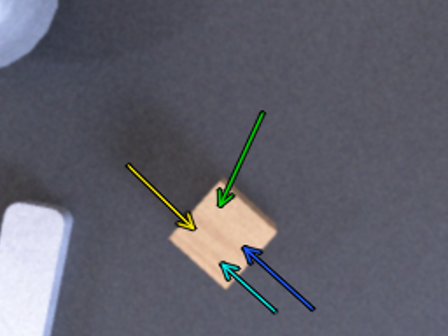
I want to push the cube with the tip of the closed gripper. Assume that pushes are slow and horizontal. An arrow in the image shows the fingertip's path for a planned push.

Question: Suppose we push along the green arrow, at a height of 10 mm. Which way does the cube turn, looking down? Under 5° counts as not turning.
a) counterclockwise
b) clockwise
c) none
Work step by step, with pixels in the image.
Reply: The push goes from (262, 113) to (220, 205).
In the image, it goes mostly down.
The center of mass is at (224, 230).
The push's line passes left of the center of mass.
Pushing down, left of the center of mass, turns it counterclockwise.
Answer: a
